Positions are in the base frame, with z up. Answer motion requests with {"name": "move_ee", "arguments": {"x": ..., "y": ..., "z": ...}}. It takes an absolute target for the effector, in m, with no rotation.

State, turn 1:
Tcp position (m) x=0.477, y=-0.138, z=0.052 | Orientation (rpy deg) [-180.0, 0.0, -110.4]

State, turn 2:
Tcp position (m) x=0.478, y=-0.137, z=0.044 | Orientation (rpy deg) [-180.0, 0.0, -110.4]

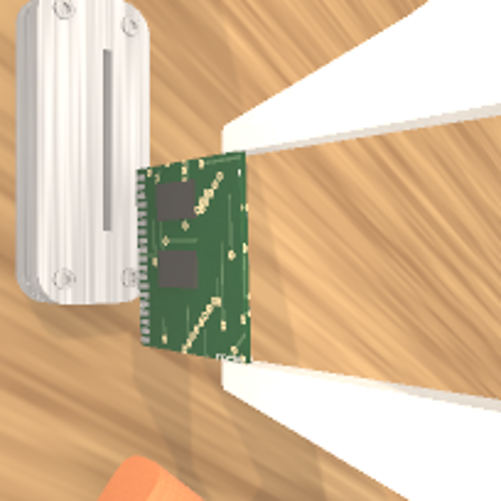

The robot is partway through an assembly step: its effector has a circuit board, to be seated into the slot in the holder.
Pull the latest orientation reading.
[-180.0, 0.0, -110.4]
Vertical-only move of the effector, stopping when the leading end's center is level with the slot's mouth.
{"name": "move_ee", "arguments": {"x": 0.478, "y": -0.137, "z": 0.042}}
